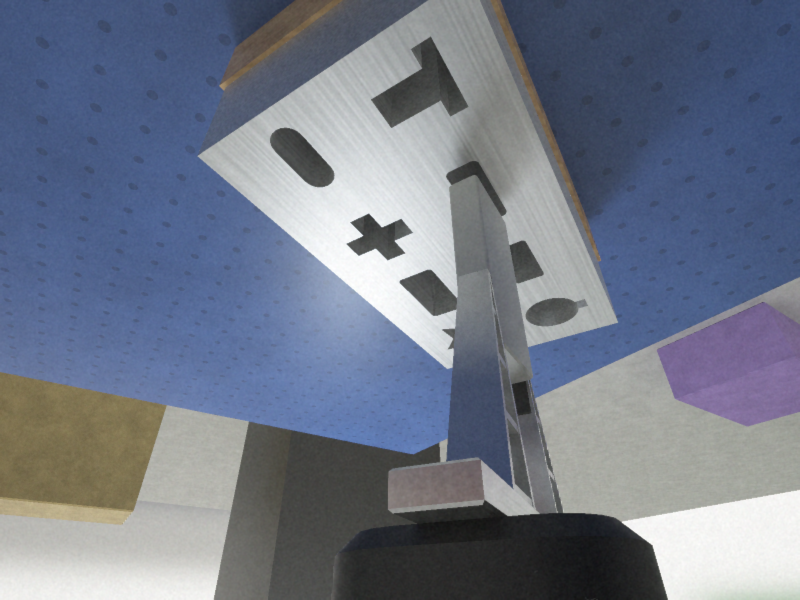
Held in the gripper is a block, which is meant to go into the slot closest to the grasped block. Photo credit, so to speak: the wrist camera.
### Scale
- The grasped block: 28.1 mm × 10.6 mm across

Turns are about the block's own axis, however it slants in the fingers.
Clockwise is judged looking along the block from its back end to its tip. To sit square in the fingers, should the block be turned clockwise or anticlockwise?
Clockwise

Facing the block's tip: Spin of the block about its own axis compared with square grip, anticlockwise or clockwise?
Clockwise

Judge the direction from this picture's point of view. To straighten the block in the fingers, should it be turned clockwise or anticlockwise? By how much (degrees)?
Clockwise, 6.8 deg
